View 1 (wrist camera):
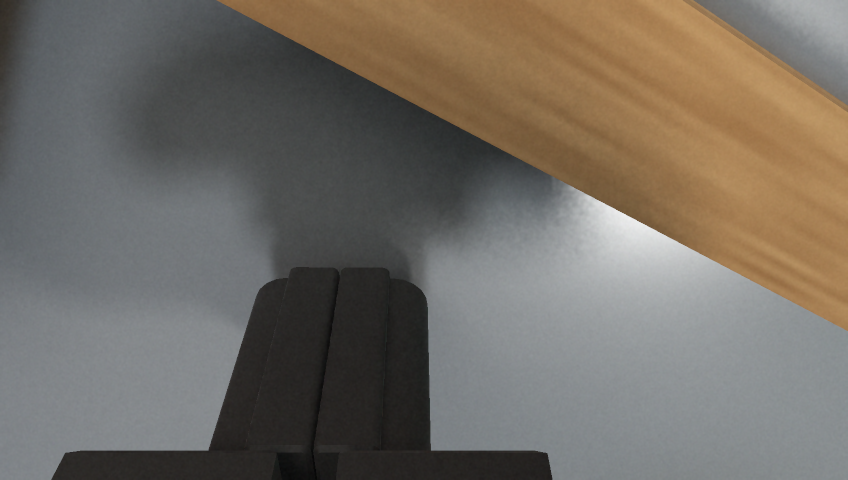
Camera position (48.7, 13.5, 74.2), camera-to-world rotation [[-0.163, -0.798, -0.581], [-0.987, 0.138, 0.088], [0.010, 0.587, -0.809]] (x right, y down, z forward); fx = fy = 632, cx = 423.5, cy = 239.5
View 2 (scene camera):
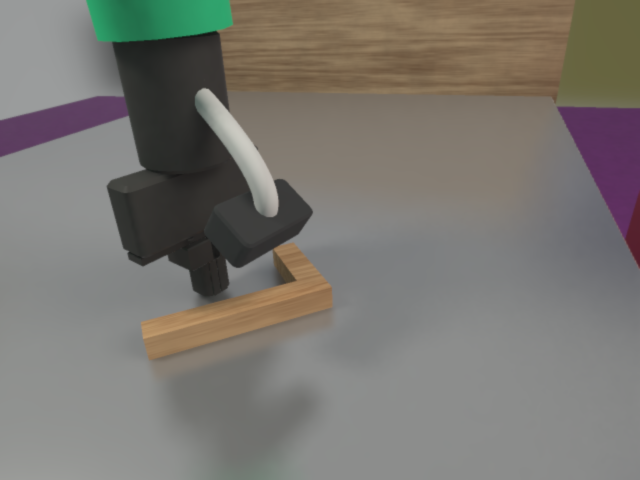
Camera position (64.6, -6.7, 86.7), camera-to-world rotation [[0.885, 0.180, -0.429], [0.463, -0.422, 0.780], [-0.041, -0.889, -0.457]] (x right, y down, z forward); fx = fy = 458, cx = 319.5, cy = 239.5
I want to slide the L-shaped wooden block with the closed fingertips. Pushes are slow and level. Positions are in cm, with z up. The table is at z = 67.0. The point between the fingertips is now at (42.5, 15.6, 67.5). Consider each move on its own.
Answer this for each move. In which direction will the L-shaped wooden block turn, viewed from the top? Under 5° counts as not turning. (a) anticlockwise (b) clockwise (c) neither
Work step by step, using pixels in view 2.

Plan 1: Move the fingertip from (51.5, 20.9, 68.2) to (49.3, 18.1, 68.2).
Center of mass: (260, 298)
Path: (345, 271) to (302, 283)
Looking along the push, its line passes 0.1 cm right of the center of mass.
That leaves almost no lever to turn it.
Answer: c

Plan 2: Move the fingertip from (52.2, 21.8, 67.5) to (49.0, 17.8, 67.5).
Center of mass: (260, 298)
Path: (357, 274) to (298, 291)
Looking along the push, its line passes 0.1 cm right of the center of mass.
That leaves almost no lever to turn it.
Answer: c

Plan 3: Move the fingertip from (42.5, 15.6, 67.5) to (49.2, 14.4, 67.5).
Center of mass: (260, 298)
Path: (211, 287) to (275, 317)
Looking along the push, its line passes 0.7 cm right of the center of mass.
Pushing on the right turns it counterclockwise.
Answer: a

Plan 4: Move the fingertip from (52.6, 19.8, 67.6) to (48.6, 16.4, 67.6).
Center of mass: (260, 298)
Path: (352, 287) to (282, 298)
Looking along the push, its line passes 0.1 cm left of the center of mass.
That leaves almost no lever to turn it.
Answer: c

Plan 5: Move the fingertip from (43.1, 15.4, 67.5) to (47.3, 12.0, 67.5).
Center of mass: (260, 298)
Path: (215, 290) to (232, 330)
Looking along the push, its line passes 2.7 cm right of the center of mass.
Pushing on the right turns it counterclockwise.
Answer: a

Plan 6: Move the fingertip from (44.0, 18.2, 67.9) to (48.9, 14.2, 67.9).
Center of mass: (260, 298)
Path: (245, 270) to (269, 312)
The line of the push goes through the center of mass.
That leaves almost no lever to turn it.
Answer: c

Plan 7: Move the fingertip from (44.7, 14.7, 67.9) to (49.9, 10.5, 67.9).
Center of mass: (260, 298)
Path: (225, 295) to (251, 350)
Looking along the push, its line passes 2.2 cm right of the center of mass.
Pushing on the right turns it counterclockwise.
Answer: a

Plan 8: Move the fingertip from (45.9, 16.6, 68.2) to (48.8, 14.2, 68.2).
Center of mass: (260, 298)
Path: (253, 283) to (269, 309)
The line of the push goes through the center of mass.
That leaves almost no lever to turn it.
Answer: c
